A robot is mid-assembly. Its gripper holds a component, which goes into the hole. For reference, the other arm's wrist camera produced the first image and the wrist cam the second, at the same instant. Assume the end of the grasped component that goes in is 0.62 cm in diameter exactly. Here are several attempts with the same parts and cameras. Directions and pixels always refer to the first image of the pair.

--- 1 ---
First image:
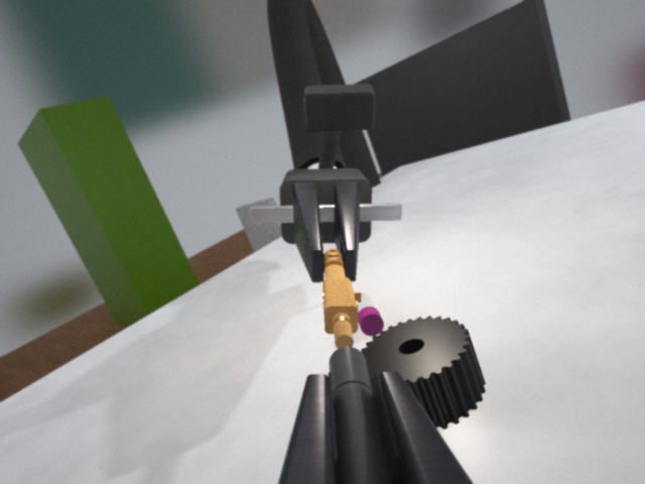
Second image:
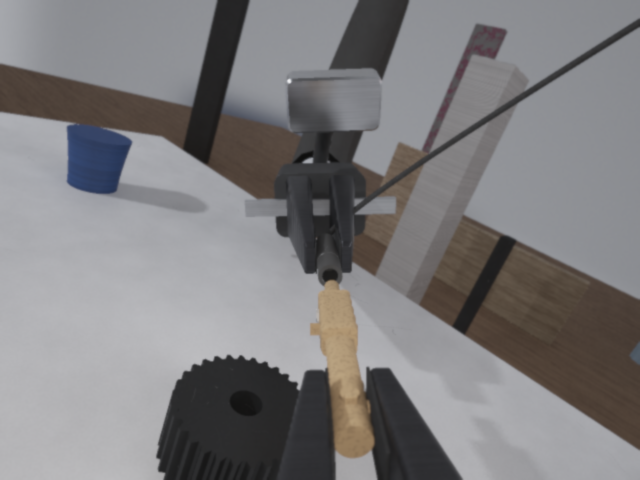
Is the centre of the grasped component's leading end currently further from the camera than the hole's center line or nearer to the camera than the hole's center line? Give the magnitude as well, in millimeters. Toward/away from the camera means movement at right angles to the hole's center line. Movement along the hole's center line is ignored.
0.0 mm
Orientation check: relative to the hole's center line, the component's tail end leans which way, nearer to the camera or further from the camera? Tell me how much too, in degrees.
0°
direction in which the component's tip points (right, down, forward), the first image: [0.02, 0.30, -0.95]

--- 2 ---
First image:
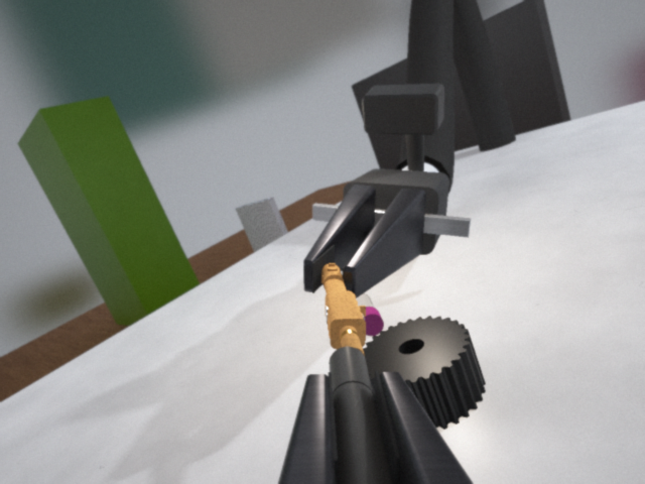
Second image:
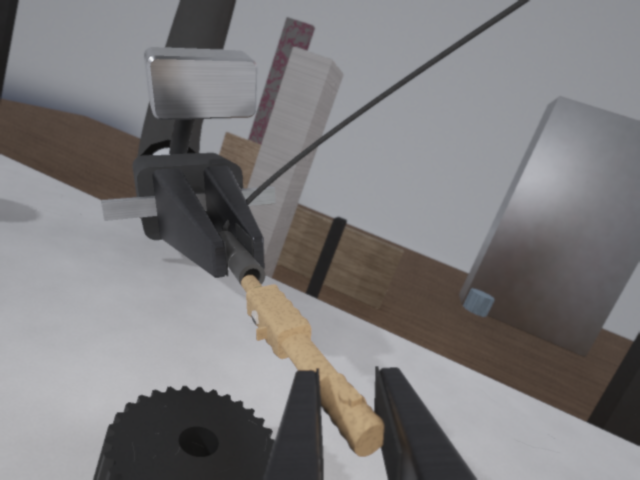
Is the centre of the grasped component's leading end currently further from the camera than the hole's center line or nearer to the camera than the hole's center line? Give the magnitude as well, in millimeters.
further, 0.6 mm
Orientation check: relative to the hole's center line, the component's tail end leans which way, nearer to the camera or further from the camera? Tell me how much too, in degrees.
further, 3°
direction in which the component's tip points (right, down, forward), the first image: [0.07, 0.24, -0.97]

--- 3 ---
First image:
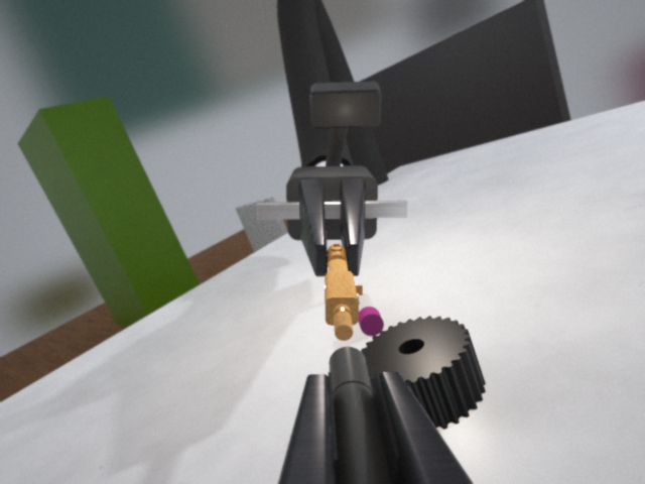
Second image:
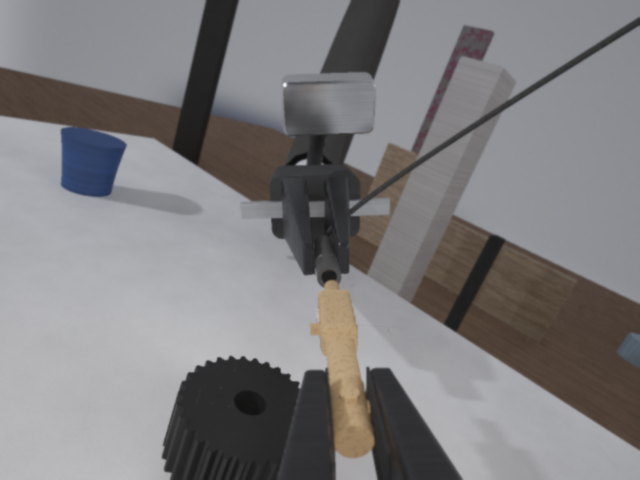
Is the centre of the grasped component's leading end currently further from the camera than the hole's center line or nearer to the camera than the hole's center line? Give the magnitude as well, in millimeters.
nearer, 1.8 mm
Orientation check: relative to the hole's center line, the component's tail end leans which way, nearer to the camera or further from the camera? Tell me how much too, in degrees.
0°
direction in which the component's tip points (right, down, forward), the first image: [0.00, 0.30, -0.95]

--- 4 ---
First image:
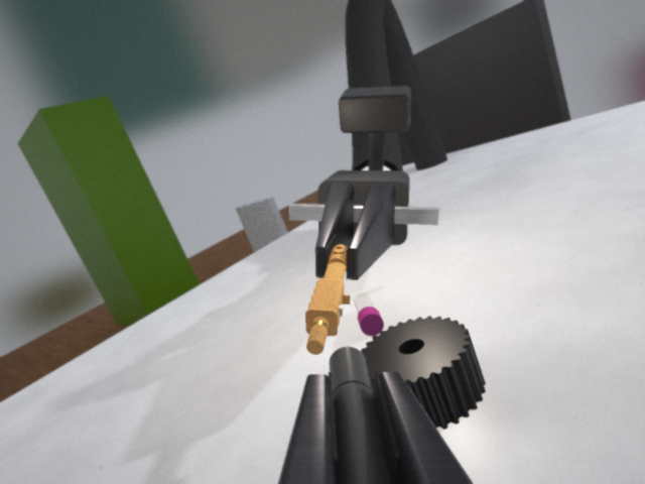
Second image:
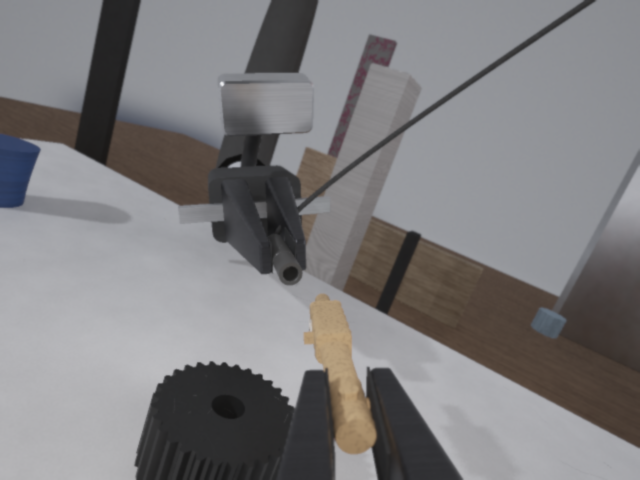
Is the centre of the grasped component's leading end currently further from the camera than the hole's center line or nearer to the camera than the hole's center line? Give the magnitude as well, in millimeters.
further, 5.3 mm
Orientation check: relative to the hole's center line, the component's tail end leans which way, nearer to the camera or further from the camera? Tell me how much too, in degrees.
nearer, 4°
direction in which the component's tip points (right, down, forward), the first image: [-0.15, 0.37, -0.92]
